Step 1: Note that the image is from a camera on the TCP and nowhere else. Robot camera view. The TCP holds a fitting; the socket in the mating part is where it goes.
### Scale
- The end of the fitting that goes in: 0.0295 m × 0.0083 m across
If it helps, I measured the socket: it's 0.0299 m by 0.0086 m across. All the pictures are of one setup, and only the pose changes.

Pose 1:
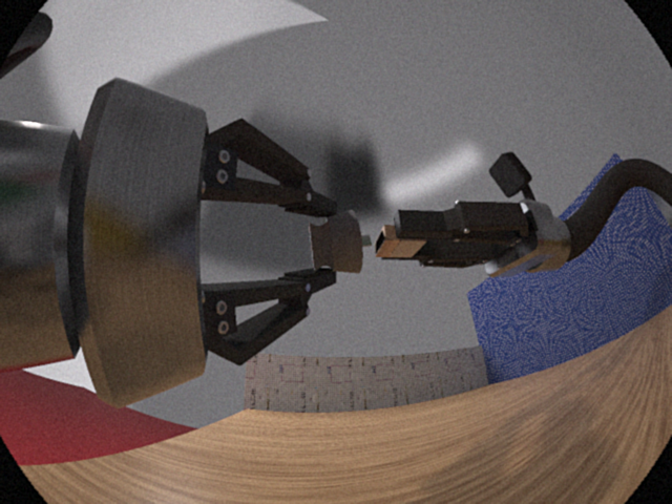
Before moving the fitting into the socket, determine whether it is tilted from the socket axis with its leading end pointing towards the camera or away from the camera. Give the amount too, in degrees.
3 degrees away
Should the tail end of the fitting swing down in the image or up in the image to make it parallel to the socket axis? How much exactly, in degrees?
7 degrees up
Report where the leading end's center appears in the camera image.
[366, 240]

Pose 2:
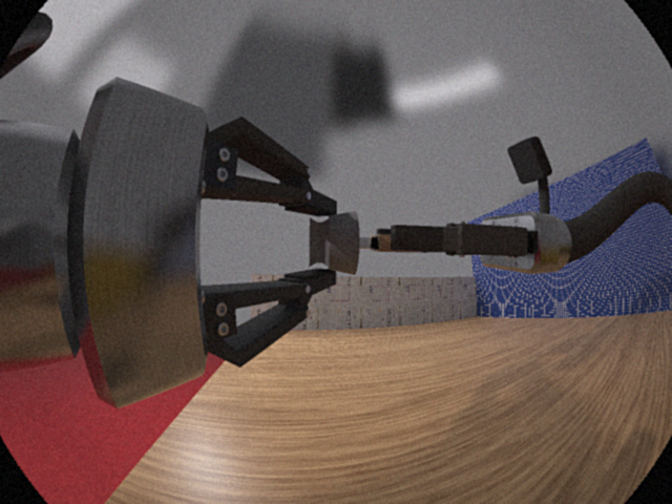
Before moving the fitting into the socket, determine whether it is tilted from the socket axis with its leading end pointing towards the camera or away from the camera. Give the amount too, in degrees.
0 degrees
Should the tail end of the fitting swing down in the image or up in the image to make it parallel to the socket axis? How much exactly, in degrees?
0 degrees
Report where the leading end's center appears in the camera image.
[367, 243]

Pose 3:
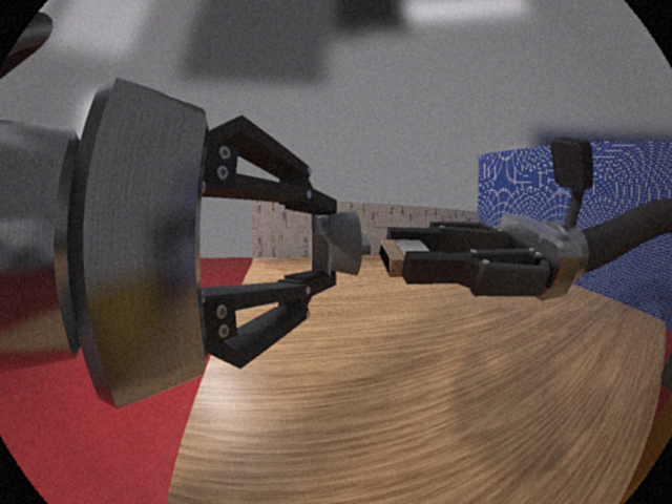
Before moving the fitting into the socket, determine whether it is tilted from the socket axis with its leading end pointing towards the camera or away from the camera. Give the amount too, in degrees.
3 degrees away
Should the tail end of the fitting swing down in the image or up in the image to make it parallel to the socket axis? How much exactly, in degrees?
1 degree up
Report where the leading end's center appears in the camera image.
[366, 242]
